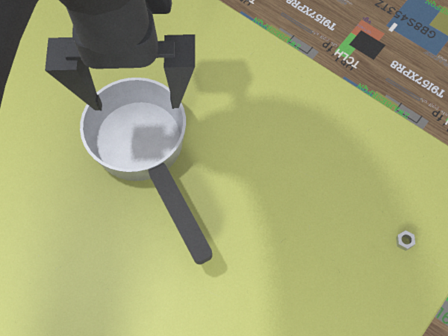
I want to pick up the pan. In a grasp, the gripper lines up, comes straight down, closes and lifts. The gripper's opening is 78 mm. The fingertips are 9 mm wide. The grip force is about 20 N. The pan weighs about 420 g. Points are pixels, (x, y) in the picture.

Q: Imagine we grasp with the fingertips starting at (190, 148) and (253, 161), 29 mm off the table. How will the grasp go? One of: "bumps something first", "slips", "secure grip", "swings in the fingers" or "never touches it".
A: bumps something first
